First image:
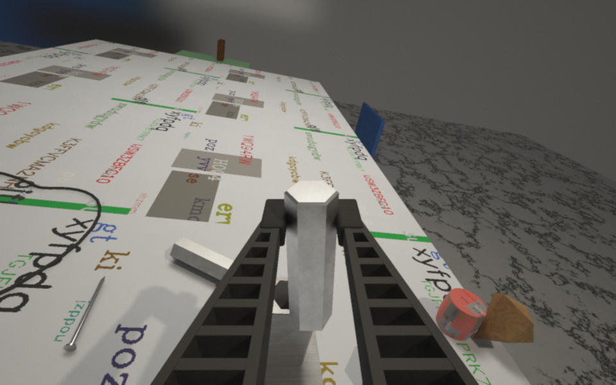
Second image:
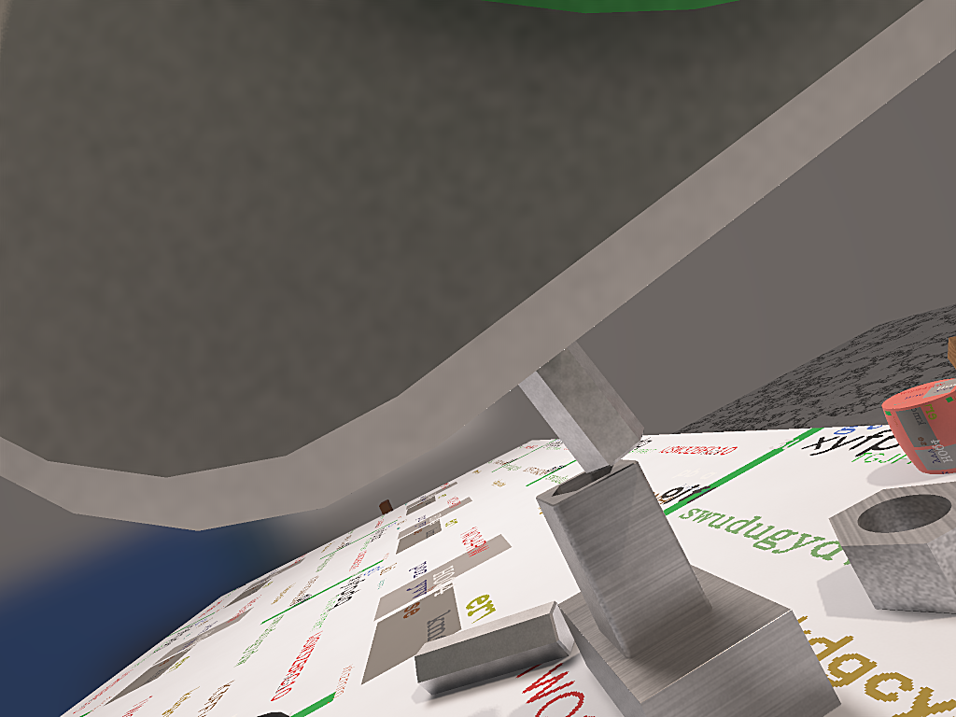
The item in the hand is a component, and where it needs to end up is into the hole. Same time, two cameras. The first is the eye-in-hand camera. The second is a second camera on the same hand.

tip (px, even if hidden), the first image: (310, 315)
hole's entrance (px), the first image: (290, 294)
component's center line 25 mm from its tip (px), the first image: (310, 279)
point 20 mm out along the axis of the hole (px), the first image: (297, 267)
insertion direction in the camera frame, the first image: [-0.20, 0.85, 0.48]
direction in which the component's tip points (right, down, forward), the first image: [0.00, 0.87, 0.50]
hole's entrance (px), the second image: (583, 479)
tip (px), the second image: (617, 453)
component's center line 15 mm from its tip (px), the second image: (584, 411)
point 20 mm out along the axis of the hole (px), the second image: (554, 422)
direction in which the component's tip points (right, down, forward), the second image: [0.61, 0.79, -0.09]
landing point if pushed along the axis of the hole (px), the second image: (626, 470)
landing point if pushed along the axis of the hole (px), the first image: (308, 322)

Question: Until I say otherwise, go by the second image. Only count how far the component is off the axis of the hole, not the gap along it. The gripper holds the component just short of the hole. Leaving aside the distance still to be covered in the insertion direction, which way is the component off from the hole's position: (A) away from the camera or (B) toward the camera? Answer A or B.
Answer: B

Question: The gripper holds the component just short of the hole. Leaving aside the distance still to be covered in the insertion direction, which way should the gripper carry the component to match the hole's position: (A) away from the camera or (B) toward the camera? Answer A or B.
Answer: A

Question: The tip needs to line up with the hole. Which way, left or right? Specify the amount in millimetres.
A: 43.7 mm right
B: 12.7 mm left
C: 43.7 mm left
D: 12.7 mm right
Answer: B

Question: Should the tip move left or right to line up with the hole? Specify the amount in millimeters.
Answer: left, 12.7 mm

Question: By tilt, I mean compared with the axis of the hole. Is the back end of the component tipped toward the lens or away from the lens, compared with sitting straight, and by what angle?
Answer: Toward the lens, 2.2°

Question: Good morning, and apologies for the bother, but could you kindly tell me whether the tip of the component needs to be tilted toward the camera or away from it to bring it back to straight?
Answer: Toward

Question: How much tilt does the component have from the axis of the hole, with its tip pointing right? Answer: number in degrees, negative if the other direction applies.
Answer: 11.2

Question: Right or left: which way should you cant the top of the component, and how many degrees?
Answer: Right, 11.2 degrees

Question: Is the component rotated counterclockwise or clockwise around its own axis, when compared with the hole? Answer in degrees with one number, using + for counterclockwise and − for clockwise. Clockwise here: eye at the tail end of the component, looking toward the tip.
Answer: -6.7
